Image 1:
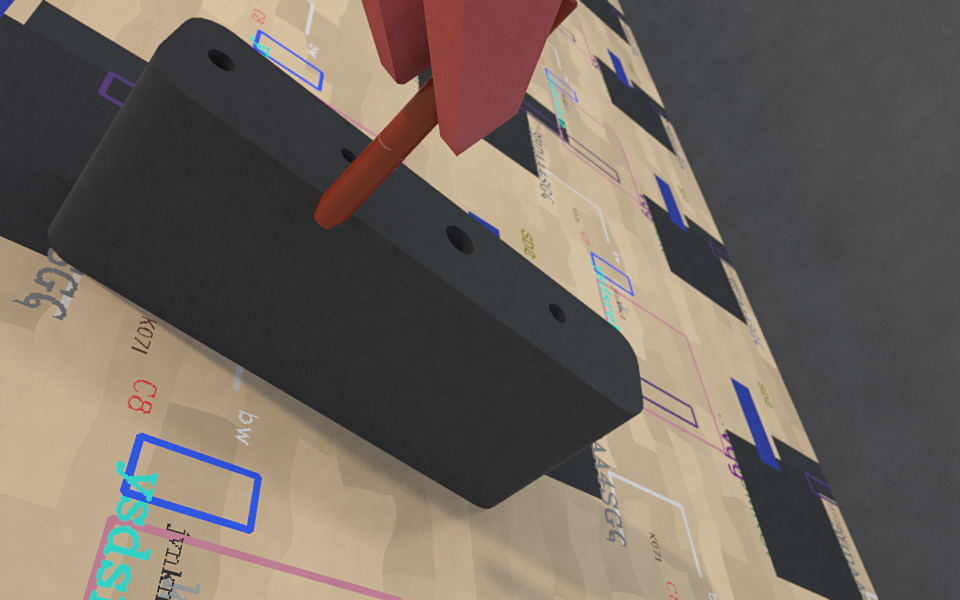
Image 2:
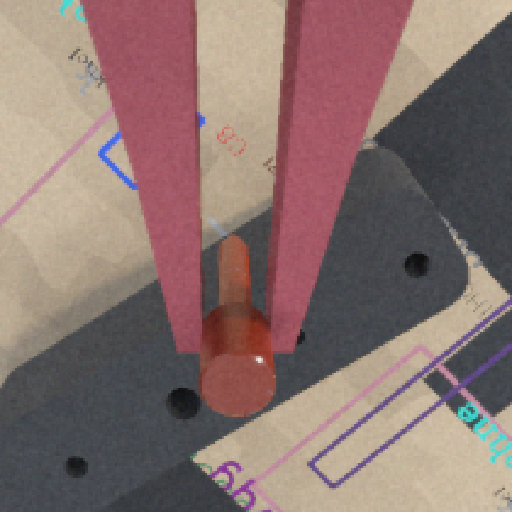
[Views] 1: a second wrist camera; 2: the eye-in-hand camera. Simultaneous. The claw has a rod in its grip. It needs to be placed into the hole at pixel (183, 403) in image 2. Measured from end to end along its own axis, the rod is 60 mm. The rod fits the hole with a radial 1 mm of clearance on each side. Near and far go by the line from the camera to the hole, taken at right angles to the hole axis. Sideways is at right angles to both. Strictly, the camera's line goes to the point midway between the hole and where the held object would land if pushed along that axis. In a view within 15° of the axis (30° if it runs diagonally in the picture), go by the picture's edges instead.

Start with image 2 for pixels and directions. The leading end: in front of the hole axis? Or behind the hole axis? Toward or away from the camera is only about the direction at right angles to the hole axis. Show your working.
Image 2: leading end at (232, 243), hole at (183, 403)
Image 1: leading end at (322, 221), hole at (460, 239)
Let g be the gap along the axis, d the offset away from image 2's camera, and s the offset to the right in image 2
s ≈ 5.5 mm
In image 2 it looks -36.8 mm out along the axis: 0.42 g + 0.91 d - 0.03 s = -36.8
In image 1 it looks -16.7 mm out along the axis: 0.88 g + 0.44 d + 0.18 s = -16.7
Solving: g = 0.0 mm, d = -40.3 mm
Answer: in front
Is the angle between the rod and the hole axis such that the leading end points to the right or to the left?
left
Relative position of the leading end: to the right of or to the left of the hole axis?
right
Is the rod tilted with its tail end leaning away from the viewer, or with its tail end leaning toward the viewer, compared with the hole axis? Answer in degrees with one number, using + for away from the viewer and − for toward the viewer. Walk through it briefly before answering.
Leading end at (232, 243)
50 mm back along its center line: (236, 356)
If it were straight, that would be at (224, 319)
The difference has a component of 35.5 px away from the viewer
At about 5.33 px/mm, that's 35.5 / 5.33 = 6.7 mm
Its tail end leans asin(6.7 / 50) = 8° that way, so its leading end points toward the viewer
Answer: 8
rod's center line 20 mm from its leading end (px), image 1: (390, 148)
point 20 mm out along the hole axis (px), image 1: (518, 184)
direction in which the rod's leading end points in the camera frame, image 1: [-0.69, 0.62, 0.38]
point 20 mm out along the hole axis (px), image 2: (176, 442)
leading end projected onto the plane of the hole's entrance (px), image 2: (233, 243)
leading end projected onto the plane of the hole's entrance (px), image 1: (321, 222)
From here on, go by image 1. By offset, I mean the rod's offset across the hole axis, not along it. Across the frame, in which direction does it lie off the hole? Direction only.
left
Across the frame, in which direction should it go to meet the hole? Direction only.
right
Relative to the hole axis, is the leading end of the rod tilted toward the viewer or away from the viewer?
toward
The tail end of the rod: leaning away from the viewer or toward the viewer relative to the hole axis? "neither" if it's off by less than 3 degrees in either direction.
away
